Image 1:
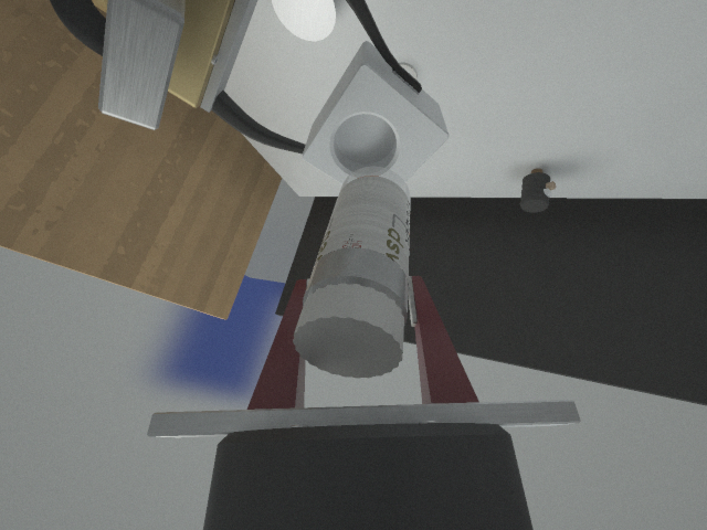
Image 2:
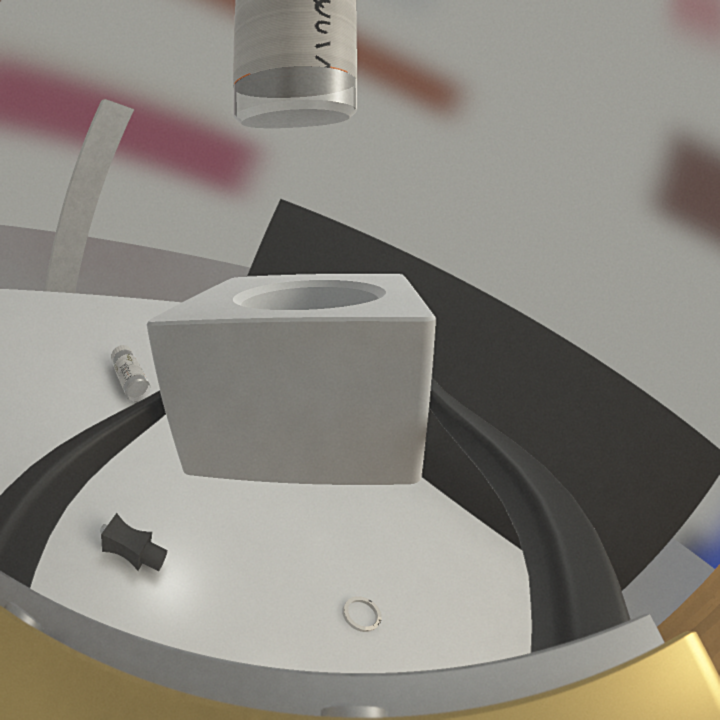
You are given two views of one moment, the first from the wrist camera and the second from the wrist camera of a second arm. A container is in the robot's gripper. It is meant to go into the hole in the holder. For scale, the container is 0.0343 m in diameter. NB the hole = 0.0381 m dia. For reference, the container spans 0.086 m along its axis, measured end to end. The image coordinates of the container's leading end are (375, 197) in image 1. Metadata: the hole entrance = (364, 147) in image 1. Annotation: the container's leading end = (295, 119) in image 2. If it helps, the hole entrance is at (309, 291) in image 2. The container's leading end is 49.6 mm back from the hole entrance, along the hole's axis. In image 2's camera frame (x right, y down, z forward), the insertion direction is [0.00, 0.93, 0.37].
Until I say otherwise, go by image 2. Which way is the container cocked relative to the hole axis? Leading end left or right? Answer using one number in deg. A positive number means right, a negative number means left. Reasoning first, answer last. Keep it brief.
Leading end at (295, 119)
30 mm back along its center line: (295, 28)
If it were straight, that would be at (298, 32)
The difference has a component of 2.8 px left
At about 3.49 px/mm, that's 2.8 / 3.49 = 0.8 mm
Its back end leans asin(0.8 / 30) = 2° that way, so its leading end points right
Answer: 2

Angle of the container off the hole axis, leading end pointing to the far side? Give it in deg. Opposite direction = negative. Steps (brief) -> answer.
If it were straight, the container would be seen about 107° from end-on
It's seen about 100° from end-on
Its back end leans 107 - 100 = 7° to the near side, so its leading end points to the far side
Answer: 7

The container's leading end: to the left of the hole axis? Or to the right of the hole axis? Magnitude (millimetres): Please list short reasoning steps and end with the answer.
Leading end at (295, 119), hole at (309, 291)
Gap along the axis ≈ 49.6 mm
Pushed straight in, it lands at (298, 288)
Its miss has a component of 10.9 px left
Scale that way ≈ 3.53 px/mm
Offset = 10.9 / 3.53 = 3.1 mm
Answer: Left, 3.1 mm

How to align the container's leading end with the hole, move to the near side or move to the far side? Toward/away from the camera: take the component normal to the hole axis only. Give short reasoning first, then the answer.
Image 2: leading end at (295, 119), hole at (309, 291)
Image 1: leading end at (375, 197), hole at (364, 147)
Let g be the gap along the axis, d the offset away from image 2's camera, and s the offset to the right in image 2
s ≈ -3.1 mm
In image 2 it looks 49.8 mm out along the axis: 0.98 g + 0.19 d = 49.8
In image 1 it looks 6.4 mm across the axis (right is positive): 0.91 d - 0.41 s = 6.4
Solving: g = 49.7 mm, d = 5.6 mm
Answer: Near side
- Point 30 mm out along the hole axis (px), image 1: (363, 175)
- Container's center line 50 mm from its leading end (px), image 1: (362, 267)
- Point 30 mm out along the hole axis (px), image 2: (306, 182)
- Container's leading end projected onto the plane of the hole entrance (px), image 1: (375, 147)

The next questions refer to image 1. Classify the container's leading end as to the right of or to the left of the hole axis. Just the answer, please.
Right

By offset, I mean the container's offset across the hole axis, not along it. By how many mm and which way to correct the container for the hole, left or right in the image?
6.4 mm left
